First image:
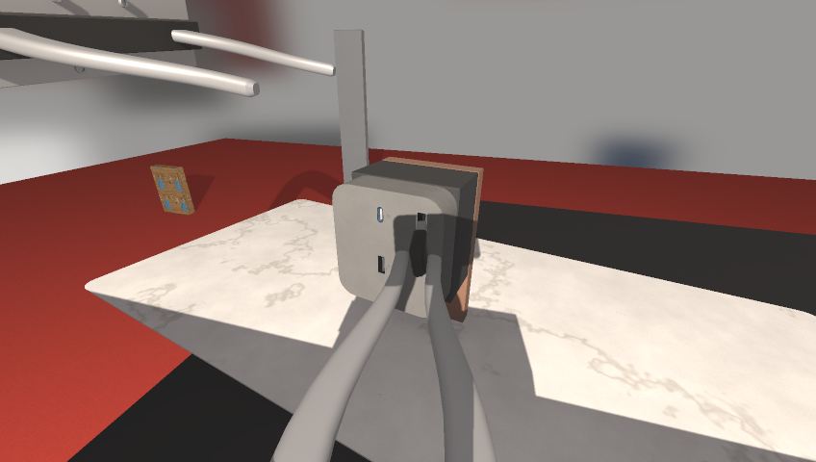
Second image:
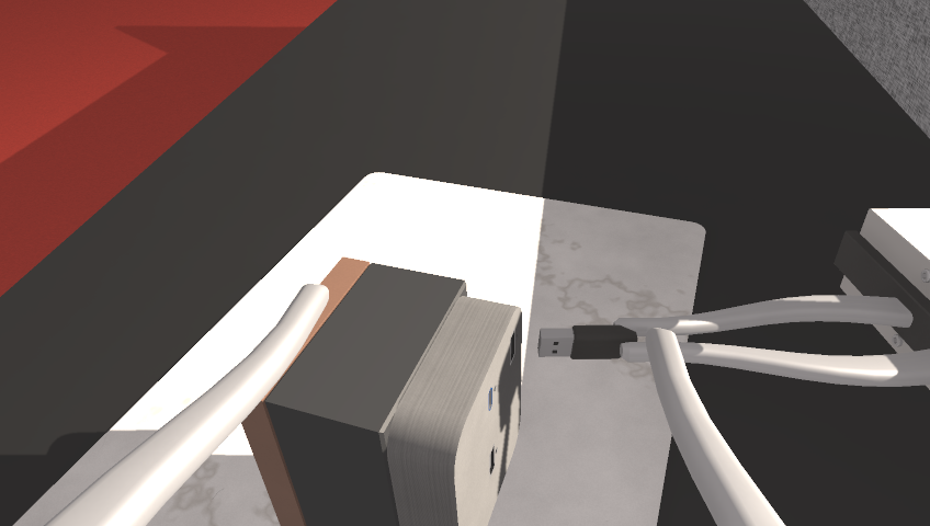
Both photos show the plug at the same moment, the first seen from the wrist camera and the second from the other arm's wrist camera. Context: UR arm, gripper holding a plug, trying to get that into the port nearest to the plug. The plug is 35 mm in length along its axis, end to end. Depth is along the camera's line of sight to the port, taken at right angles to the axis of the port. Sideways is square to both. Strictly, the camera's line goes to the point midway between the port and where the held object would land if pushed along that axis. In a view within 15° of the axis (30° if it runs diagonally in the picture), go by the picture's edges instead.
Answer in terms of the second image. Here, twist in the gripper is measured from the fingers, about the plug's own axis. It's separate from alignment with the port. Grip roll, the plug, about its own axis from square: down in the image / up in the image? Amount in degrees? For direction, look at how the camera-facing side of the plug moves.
14° down

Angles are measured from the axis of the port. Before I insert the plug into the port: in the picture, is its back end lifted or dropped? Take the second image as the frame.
Lifted

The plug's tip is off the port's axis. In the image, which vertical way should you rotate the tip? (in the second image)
Up

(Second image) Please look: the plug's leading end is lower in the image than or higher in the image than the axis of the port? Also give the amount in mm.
3.5 mm higher

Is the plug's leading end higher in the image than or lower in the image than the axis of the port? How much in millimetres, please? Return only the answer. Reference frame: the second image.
3.5 mm higher

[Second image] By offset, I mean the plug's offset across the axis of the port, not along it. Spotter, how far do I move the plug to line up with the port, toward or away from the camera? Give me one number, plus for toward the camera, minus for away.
+3.4 mm

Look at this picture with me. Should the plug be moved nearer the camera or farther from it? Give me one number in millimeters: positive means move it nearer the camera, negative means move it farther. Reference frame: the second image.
+3.4 mm

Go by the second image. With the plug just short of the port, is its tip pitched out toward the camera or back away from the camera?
Out toward the camera

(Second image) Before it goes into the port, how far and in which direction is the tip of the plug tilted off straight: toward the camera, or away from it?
16° toward the camera

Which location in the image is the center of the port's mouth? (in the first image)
[421, 223]

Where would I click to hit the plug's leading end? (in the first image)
[422, 231]

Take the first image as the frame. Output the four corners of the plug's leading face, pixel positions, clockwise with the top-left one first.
[417, 221], [425, 220], [428, 240], [420, 241]

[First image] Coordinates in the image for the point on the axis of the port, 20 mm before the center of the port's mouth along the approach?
[405, 237]

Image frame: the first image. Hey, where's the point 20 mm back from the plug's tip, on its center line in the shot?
[420, 250]

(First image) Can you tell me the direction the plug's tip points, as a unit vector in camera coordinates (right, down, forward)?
[0.11, -0.45, 0.88]

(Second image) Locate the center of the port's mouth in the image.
[512, 346]

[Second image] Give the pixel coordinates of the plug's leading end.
[539, 342]

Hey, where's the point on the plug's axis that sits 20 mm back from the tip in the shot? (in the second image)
[593, 342]

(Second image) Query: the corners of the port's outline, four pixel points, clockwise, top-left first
[514, 330], [514, 354], [510, 362], [510, 338]

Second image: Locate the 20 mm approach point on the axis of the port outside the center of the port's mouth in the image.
[566, 358]

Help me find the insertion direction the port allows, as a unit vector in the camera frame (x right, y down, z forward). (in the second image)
[-0.94, -0.17, 0.29]

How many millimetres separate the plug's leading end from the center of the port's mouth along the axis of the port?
8.9 mm

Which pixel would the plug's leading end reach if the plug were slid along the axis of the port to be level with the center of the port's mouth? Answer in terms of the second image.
[516, 337]

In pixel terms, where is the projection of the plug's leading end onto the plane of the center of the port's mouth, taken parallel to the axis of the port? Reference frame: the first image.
[429, 224]
